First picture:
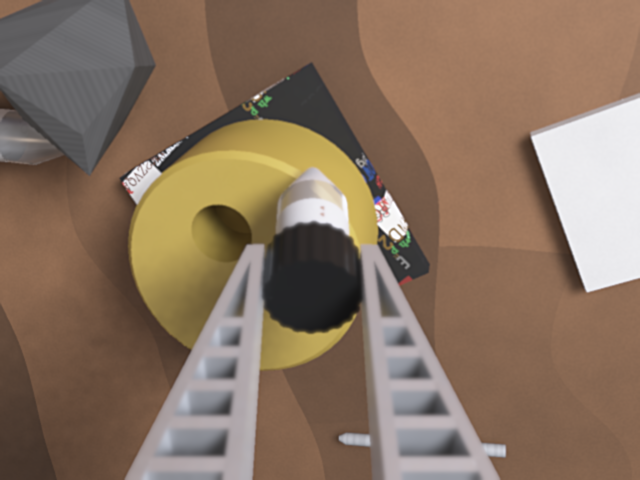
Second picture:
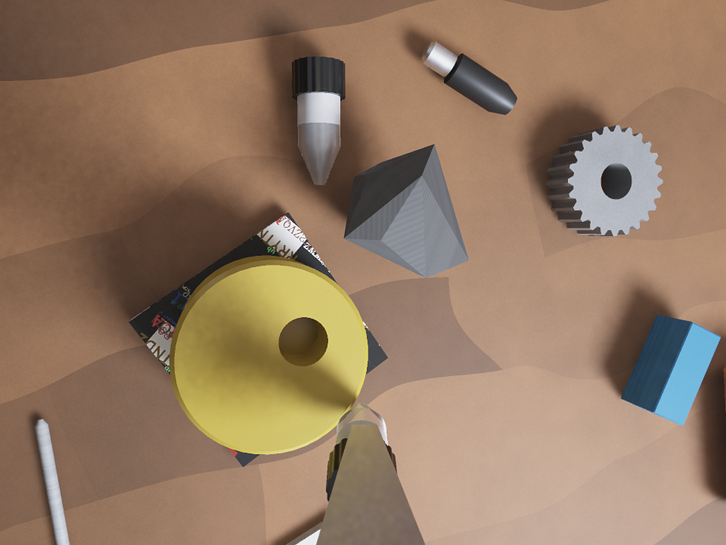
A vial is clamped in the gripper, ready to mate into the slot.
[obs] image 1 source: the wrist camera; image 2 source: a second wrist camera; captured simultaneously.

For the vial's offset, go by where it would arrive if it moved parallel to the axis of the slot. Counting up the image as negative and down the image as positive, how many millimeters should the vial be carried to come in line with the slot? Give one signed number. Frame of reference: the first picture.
+19.6 mm
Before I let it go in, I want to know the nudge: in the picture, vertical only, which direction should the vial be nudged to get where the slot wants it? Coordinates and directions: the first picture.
Down
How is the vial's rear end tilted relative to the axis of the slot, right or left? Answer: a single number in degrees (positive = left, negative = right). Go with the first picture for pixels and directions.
-11
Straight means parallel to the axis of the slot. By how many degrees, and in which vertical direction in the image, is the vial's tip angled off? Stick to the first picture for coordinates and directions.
14° up
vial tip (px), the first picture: (312,174)
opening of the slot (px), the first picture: (221,233)
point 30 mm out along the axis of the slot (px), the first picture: (182,283)
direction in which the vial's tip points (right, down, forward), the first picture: [0.00, -0.61, 0.79]
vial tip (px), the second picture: (360,407)
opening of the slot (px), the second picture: (303,341)
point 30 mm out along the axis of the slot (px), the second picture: (317,361)
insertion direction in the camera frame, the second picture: [-0.24, -0.08, 0.97]
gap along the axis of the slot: 0.8 mm
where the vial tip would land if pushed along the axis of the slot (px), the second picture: (360,406)
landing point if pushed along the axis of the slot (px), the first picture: (313,173)
